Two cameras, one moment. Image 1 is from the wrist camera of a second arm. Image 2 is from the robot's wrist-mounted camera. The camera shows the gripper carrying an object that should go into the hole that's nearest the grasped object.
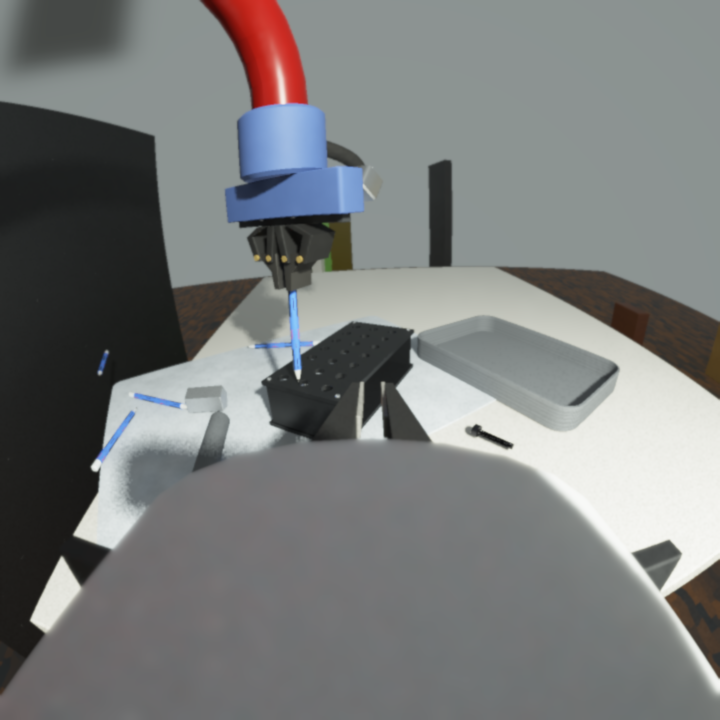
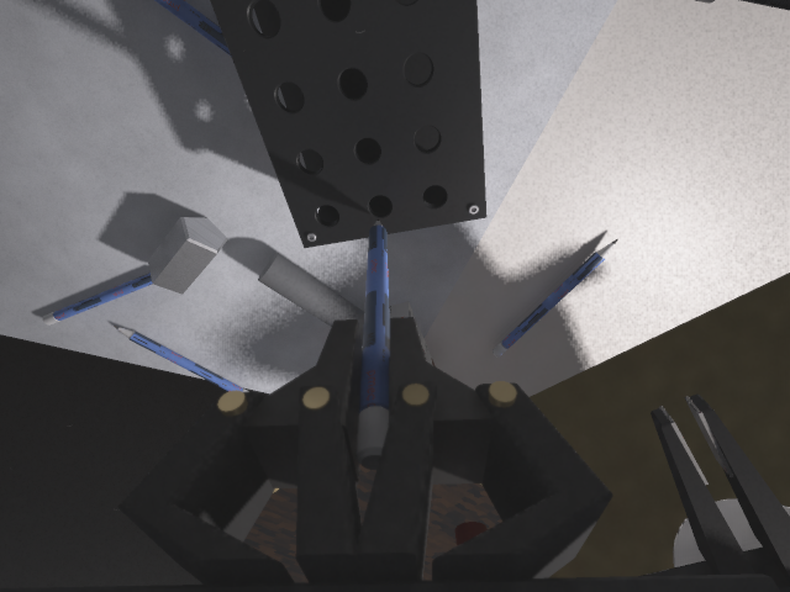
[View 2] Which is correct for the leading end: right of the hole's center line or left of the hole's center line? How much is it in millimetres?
Left, 0.4 mm
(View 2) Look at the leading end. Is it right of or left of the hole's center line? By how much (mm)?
Left, 0.4 mm
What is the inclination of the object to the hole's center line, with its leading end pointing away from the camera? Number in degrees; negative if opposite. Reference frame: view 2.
2
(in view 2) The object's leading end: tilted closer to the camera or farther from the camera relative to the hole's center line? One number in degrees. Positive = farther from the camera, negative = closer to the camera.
2
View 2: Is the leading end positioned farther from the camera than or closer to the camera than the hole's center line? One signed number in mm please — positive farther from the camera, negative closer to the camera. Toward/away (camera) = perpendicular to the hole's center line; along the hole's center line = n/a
4.8
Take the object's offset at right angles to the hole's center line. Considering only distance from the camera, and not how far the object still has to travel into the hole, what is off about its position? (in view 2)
It is too far from the camera
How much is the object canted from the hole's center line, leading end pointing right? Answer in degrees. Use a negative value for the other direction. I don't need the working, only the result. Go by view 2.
-2
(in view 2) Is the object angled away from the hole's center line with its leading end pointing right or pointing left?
Left
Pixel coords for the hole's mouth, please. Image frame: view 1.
(303, 382)
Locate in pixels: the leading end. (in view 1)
(298, 381)
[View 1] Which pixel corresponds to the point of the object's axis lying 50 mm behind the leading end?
(294, 326)
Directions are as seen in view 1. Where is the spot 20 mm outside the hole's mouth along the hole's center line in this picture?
(301, 361)
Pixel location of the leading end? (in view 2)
(378, 219)
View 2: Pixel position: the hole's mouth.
(380, 206)
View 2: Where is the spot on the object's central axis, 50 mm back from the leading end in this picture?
(377, 283)
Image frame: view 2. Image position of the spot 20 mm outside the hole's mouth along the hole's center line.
(378, 228)
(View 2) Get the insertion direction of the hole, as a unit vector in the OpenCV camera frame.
[0.00, -0.60, 0.80]
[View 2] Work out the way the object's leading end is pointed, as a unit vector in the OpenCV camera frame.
[-0.03, -0.58, 0.82]
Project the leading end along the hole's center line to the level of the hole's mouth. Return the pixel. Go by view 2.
(378, 217)
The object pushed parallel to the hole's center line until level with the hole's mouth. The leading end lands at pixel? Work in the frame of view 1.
(299, 384)
